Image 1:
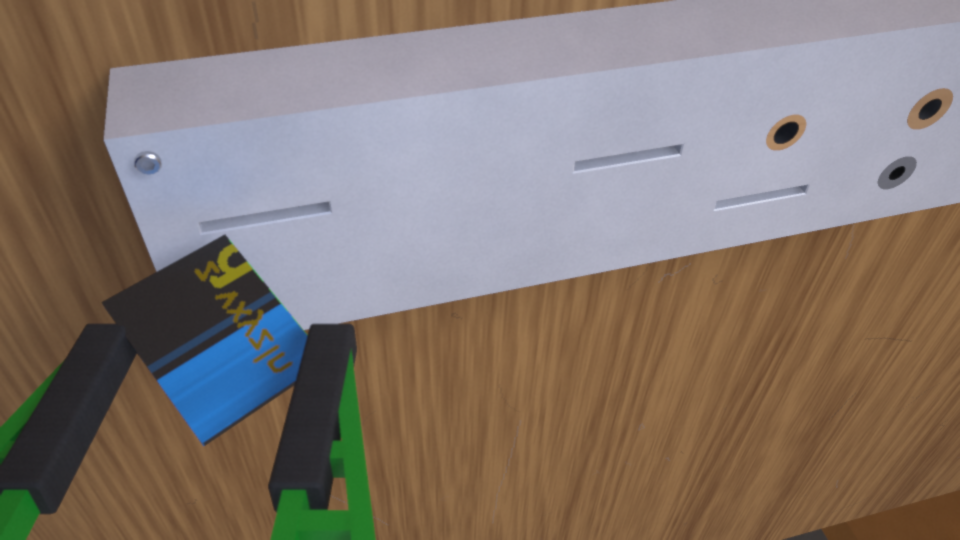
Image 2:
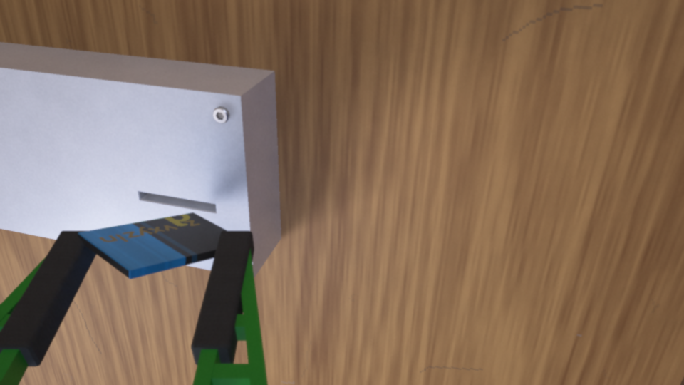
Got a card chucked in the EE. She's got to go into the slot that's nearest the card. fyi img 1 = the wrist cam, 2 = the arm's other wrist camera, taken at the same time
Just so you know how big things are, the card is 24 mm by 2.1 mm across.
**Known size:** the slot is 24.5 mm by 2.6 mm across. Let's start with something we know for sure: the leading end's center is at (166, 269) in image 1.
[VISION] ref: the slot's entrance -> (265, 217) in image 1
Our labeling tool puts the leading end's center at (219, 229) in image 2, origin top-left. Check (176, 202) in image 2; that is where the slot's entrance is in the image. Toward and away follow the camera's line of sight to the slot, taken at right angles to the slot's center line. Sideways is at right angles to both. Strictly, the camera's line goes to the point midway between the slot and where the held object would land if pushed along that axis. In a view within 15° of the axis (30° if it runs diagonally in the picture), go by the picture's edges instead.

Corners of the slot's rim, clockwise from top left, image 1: (198, 223), (328, 202), (330, 212), (201, 233)
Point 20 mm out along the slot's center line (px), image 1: (275, 292)
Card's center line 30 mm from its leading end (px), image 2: (110, 252)
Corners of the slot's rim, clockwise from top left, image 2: (138, 191), (215, 204), (215, 212), (140, 199)
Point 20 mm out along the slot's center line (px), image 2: (136, 239)
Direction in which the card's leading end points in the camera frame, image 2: [0.65, -0.12, 0.75]
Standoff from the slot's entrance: 9.6 mm
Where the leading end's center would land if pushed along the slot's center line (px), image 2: (235, 212)
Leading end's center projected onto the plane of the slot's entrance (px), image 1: (166, 233)
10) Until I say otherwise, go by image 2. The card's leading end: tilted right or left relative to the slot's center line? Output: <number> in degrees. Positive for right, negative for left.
+29.3
